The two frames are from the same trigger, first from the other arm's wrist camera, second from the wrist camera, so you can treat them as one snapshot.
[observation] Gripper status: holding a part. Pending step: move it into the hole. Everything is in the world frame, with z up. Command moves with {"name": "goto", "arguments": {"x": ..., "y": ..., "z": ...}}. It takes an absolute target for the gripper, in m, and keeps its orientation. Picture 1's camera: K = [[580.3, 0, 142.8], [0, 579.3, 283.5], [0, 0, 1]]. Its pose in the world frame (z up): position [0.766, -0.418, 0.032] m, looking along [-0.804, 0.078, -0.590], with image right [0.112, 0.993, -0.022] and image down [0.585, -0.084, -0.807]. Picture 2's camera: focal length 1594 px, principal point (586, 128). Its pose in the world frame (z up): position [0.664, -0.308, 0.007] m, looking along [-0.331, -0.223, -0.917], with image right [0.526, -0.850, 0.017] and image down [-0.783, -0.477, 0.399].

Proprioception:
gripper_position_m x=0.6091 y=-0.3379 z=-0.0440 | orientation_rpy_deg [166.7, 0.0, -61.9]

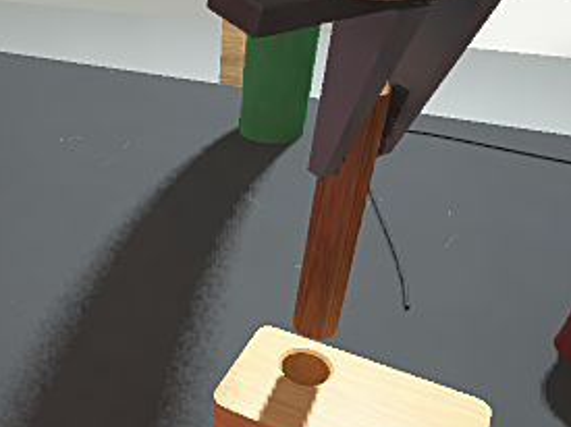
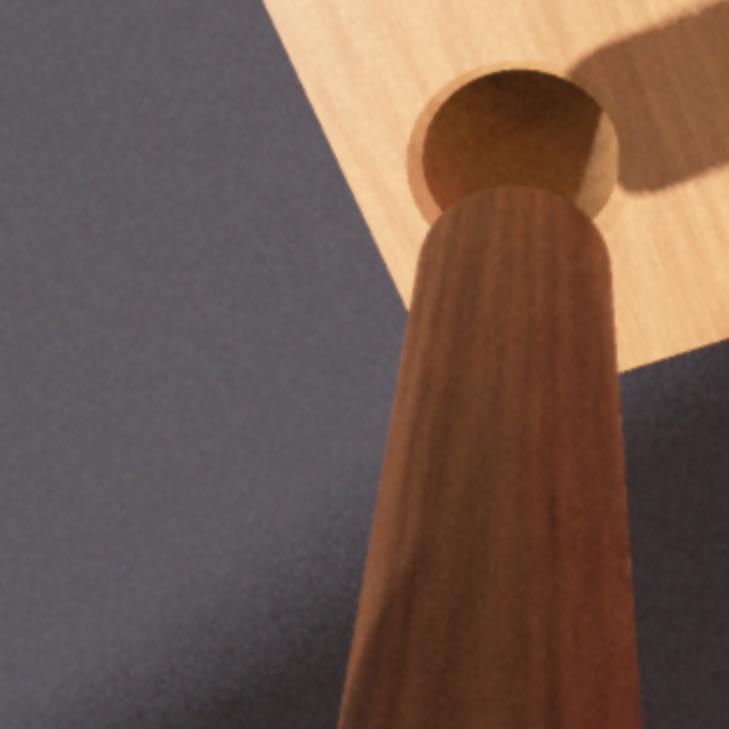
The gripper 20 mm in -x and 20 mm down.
{"name": "goto", "arguments": {"x": 0.5891, "y": -0.3379, "z": -0.0640}}
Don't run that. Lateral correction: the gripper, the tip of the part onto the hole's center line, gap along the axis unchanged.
{"name": "goto", "arguments": {"x": 0.6089, "y": -0.3381, "z": -0.0440}}
